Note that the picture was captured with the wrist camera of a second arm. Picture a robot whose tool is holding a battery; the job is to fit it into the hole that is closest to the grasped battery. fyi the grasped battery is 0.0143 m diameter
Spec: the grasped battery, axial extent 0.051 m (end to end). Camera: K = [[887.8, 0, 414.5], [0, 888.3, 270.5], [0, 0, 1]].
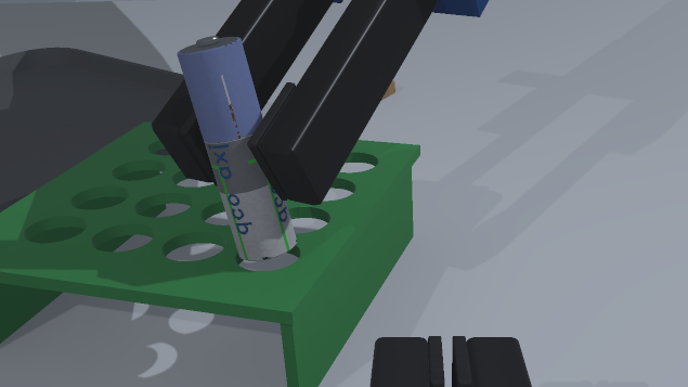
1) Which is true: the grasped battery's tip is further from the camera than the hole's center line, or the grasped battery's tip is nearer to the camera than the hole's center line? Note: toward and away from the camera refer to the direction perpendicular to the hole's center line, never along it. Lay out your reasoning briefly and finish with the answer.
Lower end at (268, 249), hole at (268, 255)
Gap along the axis ≈ 2.3 mm
Pushed straight in, it lands at (269, 257)
Its miss has a component of 2.6 px nearer to the camera
Scale that way ≈ 1.9 px/mm
Offset = 2.6 / 1.9 = 1.4 mm
=> nearer
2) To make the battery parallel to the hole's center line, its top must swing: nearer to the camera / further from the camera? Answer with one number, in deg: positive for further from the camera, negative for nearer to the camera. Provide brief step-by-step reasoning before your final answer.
If it were straight, the battery would be seen about 63° from end-on
It's seen about 69° from end-on
Its top leans 69 - 63 = 6° further from the camera, so its lower end points nearer to the camera
=> -6
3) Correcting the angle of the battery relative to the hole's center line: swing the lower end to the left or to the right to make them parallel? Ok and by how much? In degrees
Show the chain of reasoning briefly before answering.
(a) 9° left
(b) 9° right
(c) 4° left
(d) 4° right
Lower end at (268, 249)
50 mm back along its center line: (208, 44)
If it were straight, that would be at (244, 44)
The difference has a component of 36.1 px to the left
At about 4.67 px/mm, that's 36.1 / 4.67 = 7.7 mm
Its top leans asin(7.7 / 50) = 9° that way, so its lower end points to the right
=> a
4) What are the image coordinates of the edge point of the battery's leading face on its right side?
(297, 241)
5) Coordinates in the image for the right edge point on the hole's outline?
(300, 251)
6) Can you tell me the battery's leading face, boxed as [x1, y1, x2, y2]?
[239, 236, 297, 262]
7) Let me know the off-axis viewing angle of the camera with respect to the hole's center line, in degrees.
62°
